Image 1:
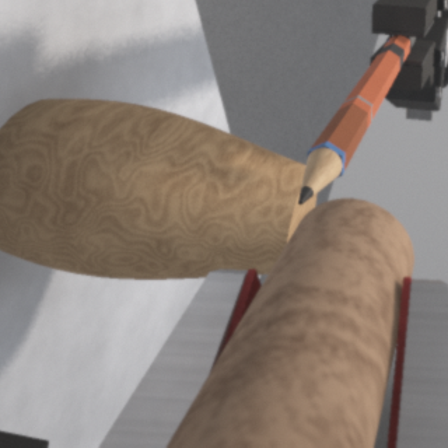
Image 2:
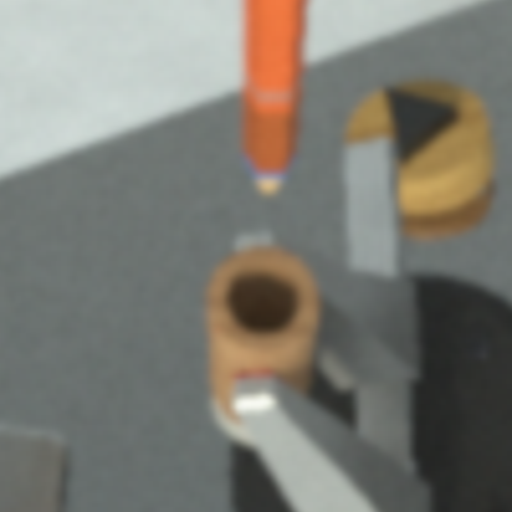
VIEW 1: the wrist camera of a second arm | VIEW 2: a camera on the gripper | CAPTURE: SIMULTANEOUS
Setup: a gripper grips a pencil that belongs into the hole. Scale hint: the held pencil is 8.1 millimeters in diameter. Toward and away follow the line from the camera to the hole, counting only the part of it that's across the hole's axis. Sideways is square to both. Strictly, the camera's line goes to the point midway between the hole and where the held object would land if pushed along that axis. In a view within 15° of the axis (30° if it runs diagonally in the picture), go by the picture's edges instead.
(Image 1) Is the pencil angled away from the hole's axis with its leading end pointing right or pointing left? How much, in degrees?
0°

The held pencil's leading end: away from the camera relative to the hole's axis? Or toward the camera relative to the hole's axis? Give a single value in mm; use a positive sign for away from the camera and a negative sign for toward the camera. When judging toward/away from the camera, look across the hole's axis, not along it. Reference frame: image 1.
+5.9

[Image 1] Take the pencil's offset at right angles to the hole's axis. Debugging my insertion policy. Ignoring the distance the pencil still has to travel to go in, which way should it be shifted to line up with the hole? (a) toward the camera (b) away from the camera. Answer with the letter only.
a

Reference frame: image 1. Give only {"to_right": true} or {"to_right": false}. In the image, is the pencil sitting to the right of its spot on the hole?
{"to_right": false}

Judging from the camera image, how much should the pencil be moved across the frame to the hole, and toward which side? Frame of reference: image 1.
11.0 mm toward the right
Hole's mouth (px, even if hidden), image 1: (353, 252)
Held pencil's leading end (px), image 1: (300, 202)
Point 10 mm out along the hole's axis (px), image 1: (368, 215)
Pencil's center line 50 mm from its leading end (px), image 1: (365, 99)
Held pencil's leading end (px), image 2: (267, 194)
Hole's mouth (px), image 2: (263, 298)
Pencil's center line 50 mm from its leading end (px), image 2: (274, 42)
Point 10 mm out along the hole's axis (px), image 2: (264, 276)
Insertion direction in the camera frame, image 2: [0.05, 0.56, 0.83]
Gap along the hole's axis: 13.0 mm
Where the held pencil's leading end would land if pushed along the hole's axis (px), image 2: (266, 225)
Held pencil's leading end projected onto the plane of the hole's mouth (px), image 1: (271, 249)
